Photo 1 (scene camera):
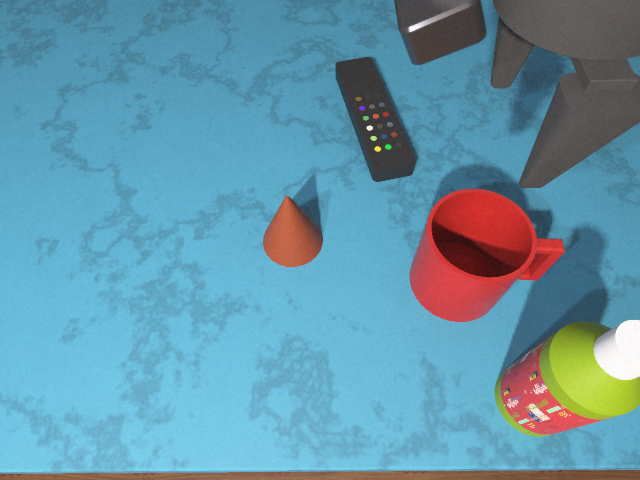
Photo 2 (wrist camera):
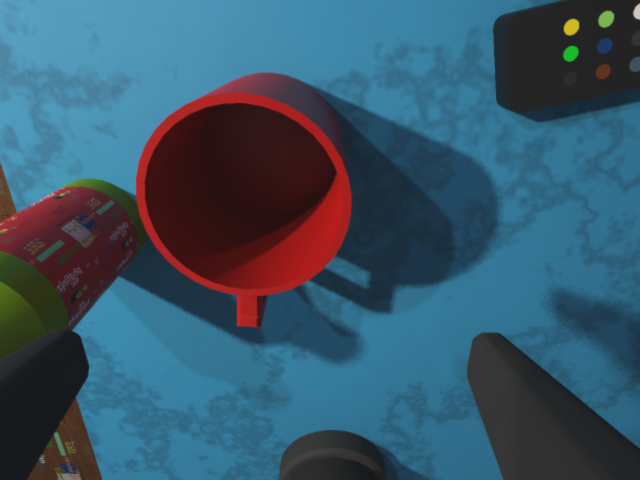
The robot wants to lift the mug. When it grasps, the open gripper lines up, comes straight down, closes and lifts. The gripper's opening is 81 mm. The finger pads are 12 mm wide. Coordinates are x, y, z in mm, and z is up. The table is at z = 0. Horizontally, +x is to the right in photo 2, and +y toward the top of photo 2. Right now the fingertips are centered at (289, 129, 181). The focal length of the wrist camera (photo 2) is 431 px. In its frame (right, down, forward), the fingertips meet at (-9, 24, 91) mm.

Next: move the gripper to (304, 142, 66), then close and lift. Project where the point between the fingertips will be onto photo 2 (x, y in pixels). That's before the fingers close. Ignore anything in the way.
(337, 154)

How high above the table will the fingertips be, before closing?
66 mm

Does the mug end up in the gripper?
Yes
